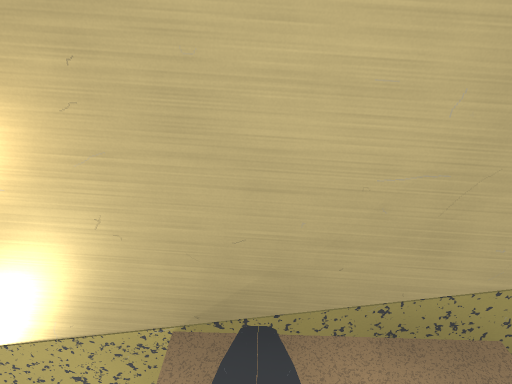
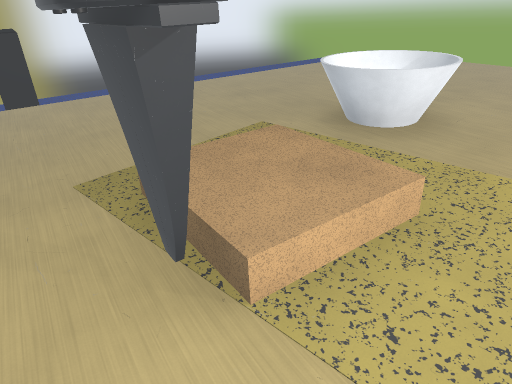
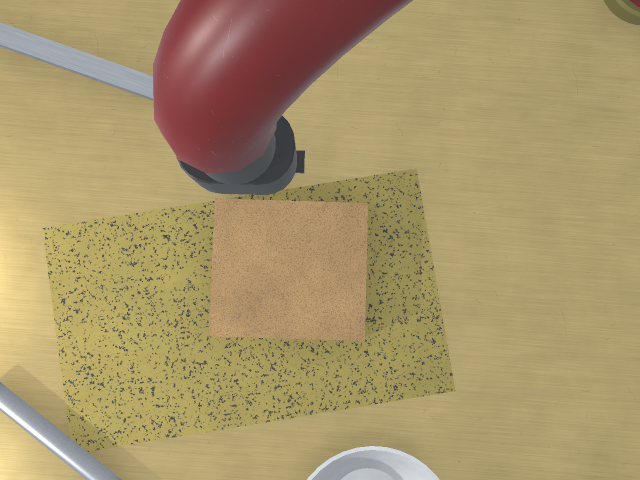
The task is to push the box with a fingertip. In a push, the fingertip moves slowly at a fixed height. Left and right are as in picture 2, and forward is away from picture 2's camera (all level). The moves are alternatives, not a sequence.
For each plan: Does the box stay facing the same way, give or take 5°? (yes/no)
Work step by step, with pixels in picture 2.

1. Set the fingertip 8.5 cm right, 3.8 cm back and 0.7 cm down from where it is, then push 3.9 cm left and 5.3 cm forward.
Center of mass: [268, 185]
Path: [352, 317] to [261, 248]
Looking along the push, its line passes 4.4 cm left of the center of mass.
Pushing on the left turns it clockwise.
Answer: no

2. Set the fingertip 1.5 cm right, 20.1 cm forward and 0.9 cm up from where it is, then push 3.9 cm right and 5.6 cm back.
Center of mass: [268, 185]
Path: [227, 125] to [268, 142]
Looking along the push, its line passes 3.9 cm left of the center of mass.
Pushing on the left turns it clockwise.
Answer: no
